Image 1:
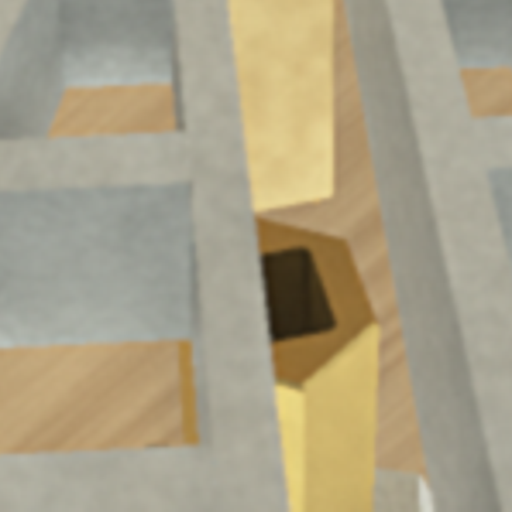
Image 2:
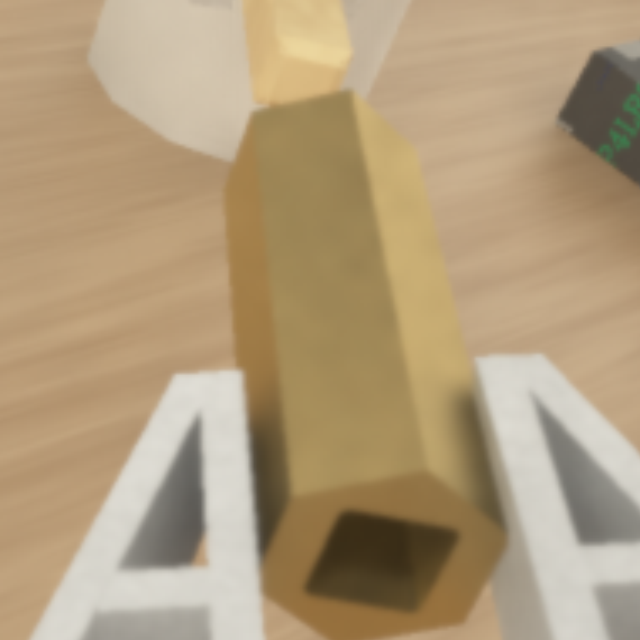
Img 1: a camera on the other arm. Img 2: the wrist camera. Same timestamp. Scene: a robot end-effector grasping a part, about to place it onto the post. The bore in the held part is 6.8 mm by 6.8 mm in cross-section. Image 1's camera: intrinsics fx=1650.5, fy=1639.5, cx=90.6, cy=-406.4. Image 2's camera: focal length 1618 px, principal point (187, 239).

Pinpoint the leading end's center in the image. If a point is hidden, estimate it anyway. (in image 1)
(274, 295)

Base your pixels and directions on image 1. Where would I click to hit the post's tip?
(270, 177)

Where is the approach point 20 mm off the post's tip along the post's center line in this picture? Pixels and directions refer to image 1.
(273, 376)

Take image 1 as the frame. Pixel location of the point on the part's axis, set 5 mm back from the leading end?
(274, 344)

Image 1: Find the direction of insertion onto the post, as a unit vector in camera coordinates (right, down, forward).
[-0.07, -0.87, -0.49]

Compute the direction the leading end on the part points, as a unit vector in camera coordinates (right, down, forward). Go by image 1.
[-0.06, -0.87, -0.49]

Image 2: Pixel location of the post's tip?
(303, 84)

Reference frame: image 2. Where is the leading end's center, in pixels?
(318, 167)

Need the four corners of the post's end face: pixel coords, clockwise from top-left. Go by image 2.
(281, 47), (346, 63), (324, 119), (260, 104)

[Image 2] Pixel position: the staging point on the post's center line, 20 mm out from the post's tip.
(328, 238)

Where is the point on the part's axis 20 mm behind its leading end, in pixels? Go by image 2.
(347, 348)

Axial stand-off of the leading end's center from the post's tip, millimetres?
11.5 mm

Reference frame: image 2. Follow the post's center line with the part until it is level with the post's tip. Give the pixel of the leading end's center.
(304, 84)

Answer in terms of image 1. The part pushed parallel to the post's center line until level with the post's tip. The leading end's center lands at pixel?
(272, 176)

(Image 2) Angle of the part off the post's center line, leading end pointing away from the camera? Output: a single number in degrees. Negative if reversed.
0

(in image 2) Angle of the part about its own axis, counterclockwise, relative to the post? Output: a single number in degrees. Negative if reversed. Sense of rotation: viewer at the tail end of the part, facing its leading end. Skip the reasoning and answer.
0
